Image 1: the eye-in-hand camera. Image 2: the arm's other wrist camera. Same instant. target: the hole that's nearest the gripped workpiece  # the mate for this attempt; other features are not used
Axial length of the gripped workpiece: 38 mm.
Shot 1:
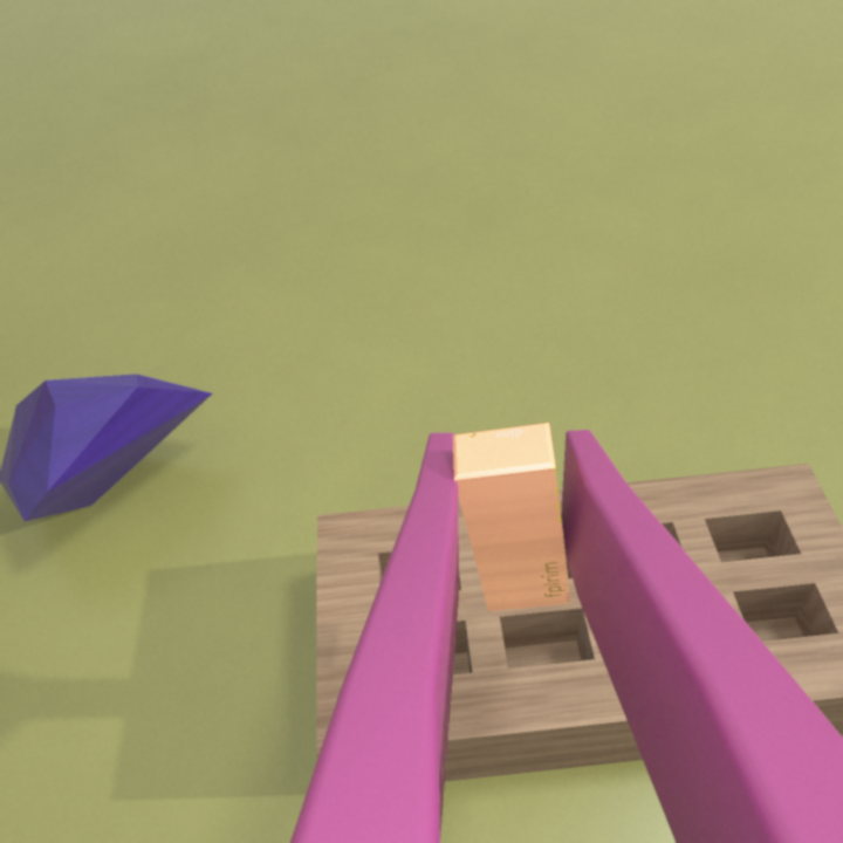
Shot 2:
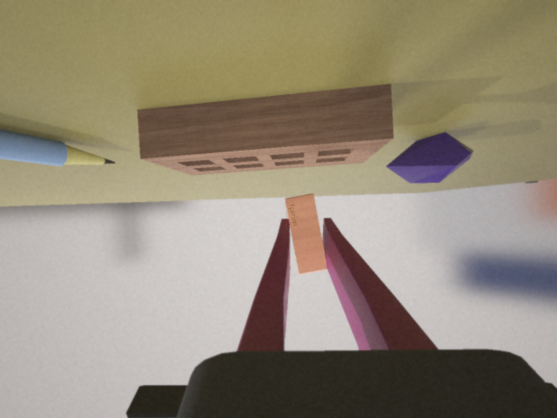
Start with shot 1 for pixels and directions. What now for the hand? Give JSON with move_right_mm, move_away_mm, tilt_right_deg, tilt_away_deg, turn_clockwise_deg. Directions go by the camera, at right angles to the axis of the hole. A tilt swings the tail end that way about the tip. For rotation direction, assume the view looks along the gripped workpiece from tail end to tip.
{"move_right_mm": 4.2, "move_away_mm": 1.3, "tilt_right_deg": 8, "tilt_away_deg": 0, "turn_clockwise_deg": -5}
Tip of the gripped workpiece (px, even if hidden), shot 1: (527, 587)
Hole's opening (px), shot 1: (546, 637)
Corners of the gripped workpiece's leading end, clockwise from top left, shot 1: (489, 574), (562, 566), (567, 602), (492, 609)
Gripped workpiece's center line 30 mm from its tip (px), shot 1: (508, 481)
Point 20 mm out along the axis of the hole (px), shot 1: (552, 584)
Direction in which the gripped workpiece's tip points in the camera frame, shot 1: [0.19, 0.67, 0.72]
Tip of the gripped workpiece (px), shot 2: (298, 196)
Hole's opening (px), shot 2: (287, 156)
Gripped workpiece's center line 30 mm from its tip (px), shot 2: (309, 255)
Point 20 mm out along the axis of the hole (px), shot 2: (289, 196)
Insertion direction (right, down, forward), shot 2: [-0.05, -1.00, -0.01]
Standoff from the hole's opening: 20.1 mm
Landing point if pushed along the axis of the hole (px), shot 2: (296, 155)
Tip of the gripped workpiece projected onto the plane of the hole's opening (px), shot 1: (523, 640)
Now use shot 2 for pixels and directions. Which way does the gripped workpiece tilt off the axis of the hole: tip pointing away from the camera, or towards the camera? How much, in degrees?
Towards, 2°
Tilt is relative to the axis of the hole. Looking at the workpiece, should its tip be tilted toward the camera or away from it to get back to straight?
away
